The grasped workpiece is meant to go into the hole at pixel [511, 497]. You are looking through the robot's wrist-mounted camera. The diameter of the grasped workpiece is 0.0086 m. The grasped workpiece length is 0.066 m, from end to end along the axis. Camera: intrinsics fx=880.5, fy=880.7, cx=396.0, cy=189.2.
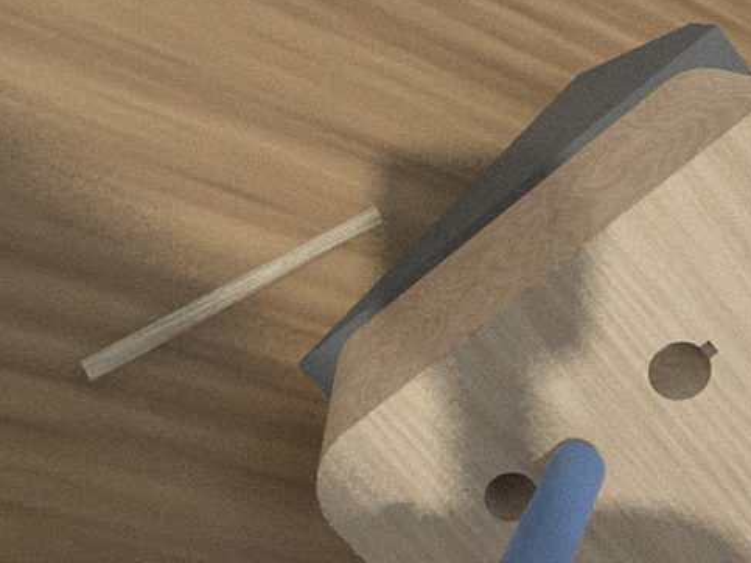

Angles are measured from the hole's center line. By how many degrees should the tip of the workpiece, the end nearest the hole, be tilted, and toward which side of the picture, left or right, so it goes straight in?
23° to the left

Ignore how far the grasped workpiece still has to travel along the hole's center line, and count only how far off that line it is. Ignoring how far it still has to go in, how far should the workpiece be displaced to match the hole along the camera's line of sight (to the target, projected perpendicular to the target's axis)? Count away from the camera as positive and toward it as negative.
+4.0 mm

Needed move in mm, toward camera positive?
-4.0 mm

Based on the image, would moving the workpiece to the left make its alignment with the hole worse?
No
